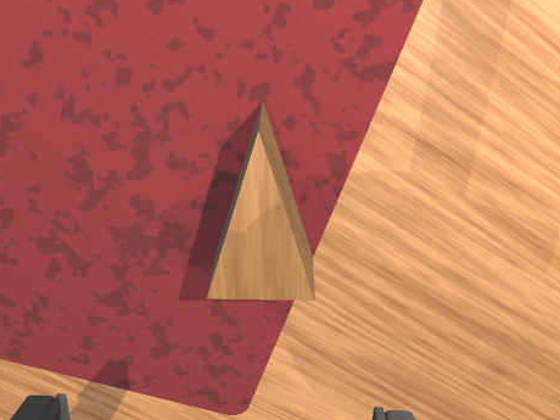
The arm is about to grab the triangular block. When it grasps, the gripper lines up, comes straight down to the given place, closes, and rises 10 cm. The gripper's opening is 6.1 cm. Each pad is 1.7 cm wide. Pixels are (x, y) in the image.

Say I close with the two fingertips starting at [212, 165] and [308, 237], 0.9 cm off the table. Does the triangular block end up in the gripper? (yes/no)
no
